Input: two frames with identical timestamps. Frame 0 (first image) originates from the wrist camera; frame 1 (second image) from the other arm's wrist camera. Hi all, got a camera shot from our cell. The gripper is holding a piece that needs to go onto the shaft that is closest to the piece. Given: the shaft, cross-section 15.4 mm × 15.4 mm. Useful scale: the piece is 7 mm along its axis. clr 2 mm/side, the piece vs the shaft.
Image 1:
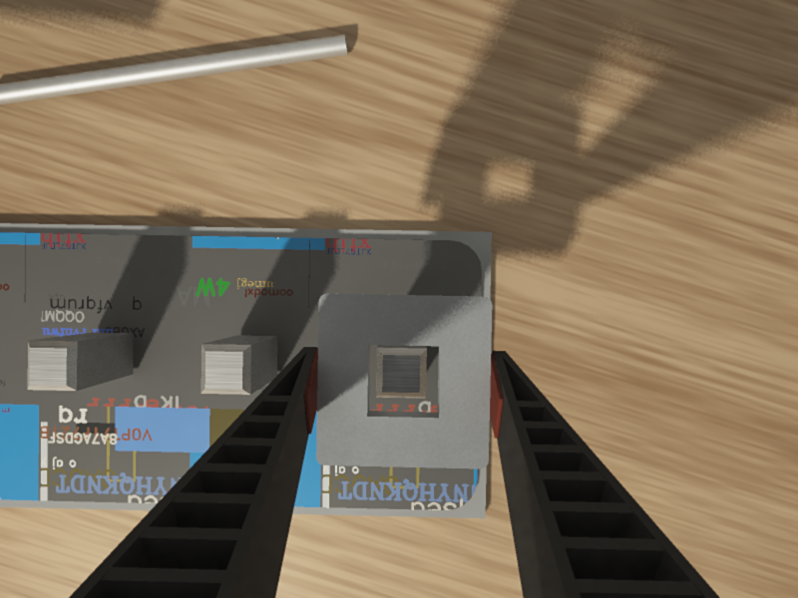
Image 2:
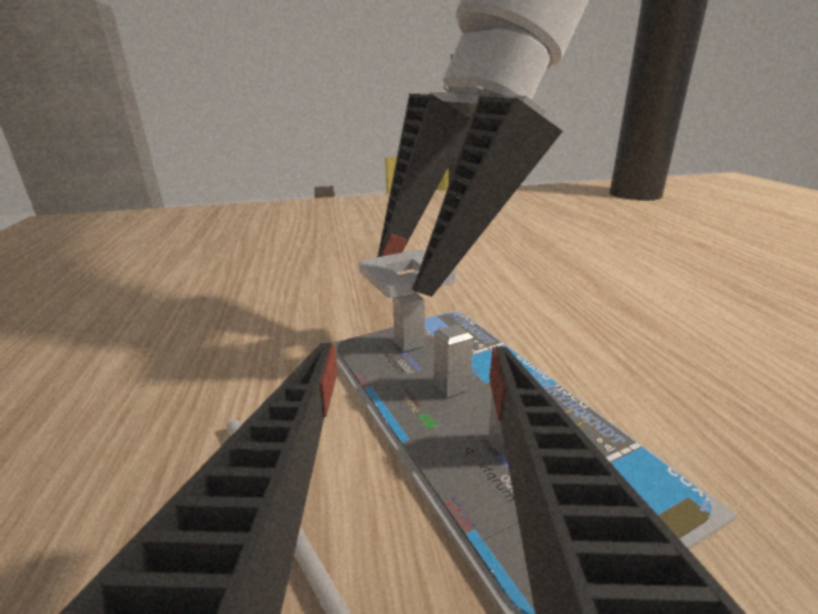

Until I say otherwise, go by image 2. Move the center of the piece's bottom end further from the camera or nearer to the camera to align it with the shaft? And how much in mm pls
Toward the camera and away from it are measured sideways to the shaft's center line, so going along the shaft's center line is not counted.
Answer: Nearer, 0.4 mm
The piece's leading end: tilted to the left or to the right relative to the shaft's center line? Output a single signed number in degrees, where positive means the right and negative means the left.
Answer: 0
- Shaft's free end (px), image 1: (401, 373)
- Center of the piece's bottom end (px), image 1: (403, 377)
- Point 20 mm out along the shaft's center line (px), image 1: (400, 385)
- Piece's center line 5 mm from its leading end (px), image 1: (403, 380)
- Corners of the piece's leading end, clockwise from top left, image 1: (323, 293), (488, 296), (484, 460), (320, 457)
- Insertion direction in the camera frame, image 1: [0.01, -0.02, 1.00]
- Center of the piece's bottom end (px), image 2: (406, 277)
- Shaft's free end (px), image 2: (408, 294)
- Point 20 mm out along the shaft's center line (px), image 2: (407, 264)
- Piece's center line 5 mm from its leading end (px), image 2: (406, 269)
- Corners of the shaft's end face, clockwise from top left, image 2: (396, 292), (412, 289), (420, 295), (404, 299)
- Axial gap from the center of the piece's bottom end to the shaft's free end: 11.6 mm
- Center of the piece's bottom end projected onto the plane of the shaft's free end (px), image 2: (406, 293)
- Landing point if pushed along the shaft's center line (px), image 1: (404, 371)
